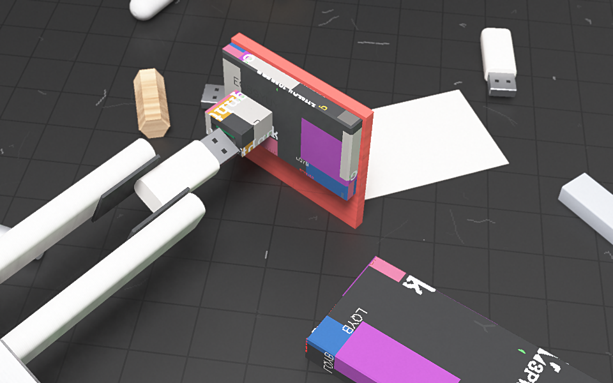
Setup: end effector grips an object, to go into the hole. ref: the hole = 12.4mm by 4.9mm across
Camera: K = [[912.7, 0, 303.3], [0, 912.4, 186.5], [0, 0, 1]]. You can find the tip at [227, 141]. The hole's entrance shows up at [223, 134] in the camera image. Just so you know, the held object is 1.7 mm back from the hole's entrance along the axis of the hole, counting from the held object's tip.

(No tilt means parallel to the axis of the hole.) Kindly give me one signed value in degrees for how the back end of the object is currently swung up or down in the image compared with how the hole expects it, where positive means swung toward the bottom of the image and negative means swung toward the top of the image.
-2°
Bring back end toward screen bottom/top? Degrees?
Toward screen bottom, 2°
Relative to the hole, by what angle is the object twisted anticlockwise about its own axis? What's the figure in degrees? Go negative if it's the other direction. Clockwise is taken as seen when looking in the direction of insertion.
-25
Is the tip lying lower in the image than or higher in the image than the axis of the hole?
lower
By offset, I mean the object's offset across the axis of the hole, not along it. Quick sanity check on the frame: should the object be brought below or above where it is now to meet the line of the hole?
Above
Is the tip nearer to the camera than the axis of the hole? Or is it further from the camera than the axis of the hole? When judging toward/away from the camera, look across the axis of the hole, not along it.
nearer
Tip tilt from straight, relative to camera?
5° away from the camera.
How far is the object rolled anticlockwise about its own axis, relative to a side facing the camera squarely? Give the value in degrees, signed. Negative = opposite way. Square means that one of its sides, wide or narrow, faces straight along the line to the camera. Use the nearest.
11
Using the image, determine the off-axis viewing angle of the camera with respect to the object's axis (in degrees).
56°
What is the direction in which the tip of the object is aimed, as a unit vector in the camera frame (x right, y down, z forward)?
[0.63, -0.51, 0.59]
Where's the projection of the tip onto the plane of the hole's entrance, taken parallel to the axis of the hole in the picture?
[230, 139]
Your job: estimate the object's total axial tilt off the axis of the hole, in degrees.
5°
